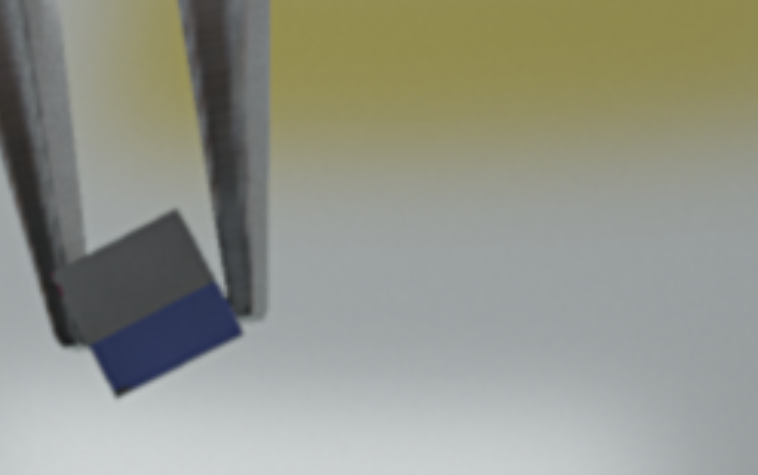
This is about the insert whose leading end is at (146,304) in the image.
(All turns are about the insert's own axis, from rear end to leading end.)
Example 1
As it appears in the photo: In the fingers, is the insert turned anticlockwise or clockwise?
anticlockwise
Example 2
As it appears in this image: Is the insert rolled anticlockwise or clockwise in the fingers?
anticlockwise
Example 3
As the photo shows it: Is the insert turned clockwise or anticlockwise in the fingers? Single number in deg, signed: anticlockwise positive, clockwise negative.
+17
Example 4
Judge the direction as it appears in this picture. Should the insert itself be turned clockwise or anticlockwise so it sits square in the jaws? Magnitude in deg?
17° clockwise
